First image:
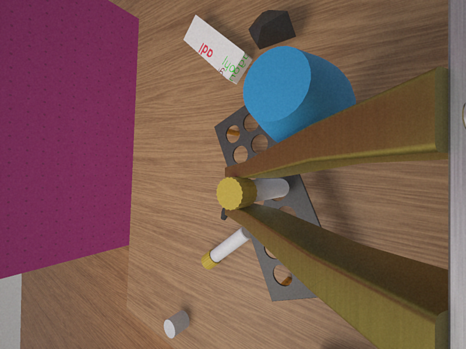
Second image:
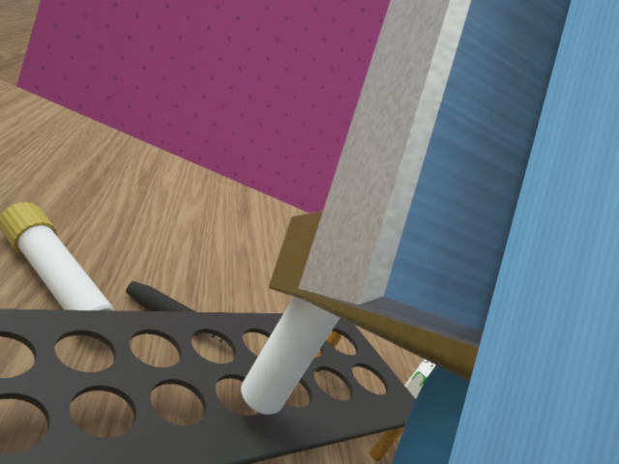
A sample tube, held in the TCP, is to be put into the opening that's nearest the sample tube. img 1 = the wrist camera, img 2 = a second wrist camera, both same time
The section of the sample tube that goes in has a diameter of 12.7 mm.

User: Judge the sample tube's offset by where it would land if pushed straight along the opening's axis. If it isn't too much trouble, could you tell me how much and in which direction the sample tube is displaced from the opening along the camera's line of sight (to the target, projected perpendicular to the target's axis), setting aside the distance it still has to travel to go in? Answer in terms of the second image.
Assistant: 4.0 mm toward the camera

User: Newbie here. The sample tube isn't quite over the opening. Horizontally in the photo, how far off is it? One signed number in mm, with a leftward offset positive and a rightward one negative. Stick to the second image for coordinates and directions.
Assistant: -5.5 mm

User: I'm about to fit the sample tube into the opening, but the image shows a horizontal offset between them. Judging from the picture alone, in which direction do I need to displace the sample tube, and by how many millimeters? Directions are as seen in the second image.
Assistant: Left, 5.5 mm.

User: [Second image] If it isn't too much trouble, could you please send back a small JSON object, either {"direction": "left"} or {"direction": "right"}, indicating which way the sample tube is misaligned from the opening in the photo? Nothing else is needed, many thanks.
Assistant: {"direction": "right"}
